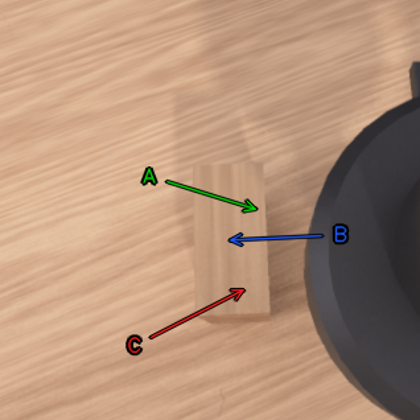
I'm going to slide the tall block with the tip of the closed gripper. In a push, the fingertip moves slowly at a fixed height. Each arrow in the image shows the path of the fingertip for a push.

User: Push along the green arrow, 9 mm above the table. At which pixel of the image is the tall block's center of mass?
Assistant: (235, 250)

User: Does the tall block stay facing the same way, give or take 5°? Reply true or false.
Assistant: false
